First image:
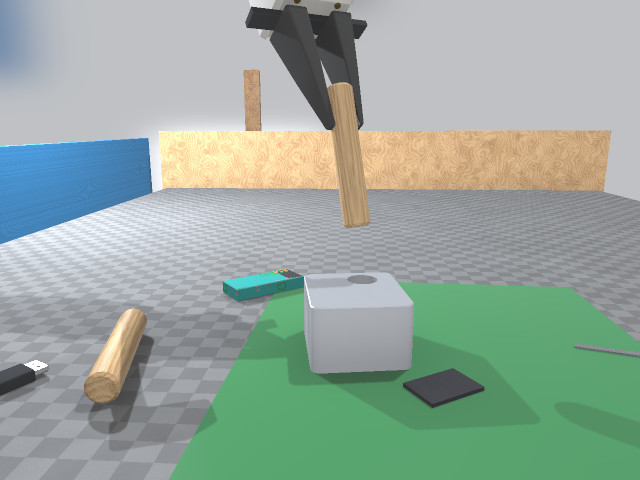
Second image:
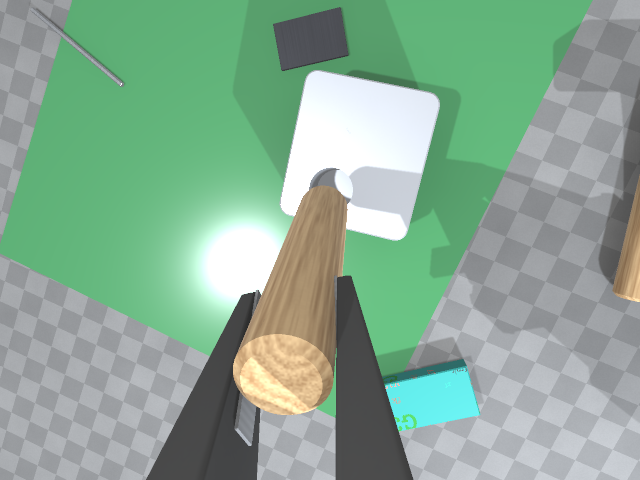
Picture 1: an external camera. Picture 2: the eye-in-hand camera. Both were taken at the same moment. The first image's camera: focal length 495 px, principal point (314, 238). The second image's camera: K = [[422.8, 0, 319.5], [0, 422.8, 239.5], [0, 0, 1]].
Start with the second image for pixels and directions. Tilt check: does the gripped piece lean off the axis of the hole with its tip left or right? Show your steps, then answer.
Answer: Tip at (324, 207)
50 mm back along its center line: (310, 262)
If it were straight, that would be at (301, 216)
The difference has a component of 8.1 px right
At about 3.39 px/mm, that's 8.1 / 3.39 = 2.4 mm
Its back end leans asin(2.4 / 50) = 3° that way, so its tip points left
So: Left
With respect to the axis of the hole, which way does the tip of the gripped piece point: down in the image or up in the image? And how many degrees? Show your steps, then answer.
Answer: Tip at (324, 207)
50 mm back along its center line: (310, 262)
If it were straight, that would be at (301, 216)
The difference has a component of 46.7 px down in the image
At about 3.42 px/mm, that's 46.7 / 3.42 = 13.7 mm
Its back end leans asin(13.7 / 50) = 16° that way, so its tip points up in the image
So: 16° up
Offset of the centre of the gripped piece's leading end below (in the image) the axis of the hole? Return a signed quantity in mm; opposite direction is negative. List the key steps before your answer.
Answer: Tip at (324, 207), hole at (330, 190)
Gap along the axis ≈ 37.1 mm
Pushed straight in, it lands at (334, 203)
Its miss has a component of 13.5 px down in the image
Scale that way ≈ 2.06 px/mm
Offset = 13.5 / 2.06 = 6.6 mm
So: 6.6
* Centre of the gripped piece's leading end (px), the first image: (357, 226)
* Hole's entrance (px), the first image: (362, 279)
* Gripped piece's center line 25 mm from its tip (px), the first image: (352, 191)
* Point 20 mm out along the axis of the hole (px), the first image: (362, 252)
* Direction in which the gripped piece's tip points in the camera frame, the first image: [0.13, 0.99, -0.03]
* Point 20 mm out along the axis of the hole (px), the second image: (325, 190)
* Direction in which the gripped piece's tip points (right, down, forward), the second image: [0.09, -0.39, 0.92]
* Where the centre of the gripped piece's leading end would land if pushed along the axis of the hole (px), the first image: (356, 277)
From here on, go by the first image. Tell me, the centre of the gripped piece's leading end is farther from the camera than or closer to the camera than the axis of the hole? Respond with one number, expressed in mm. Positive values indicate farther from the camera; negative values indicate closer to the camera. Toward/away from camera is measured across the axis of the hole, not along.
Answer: 5.4
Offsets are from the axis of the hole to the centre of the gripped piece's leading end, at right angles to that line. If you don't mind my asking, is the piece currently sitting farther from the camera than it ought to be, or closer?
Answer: farther
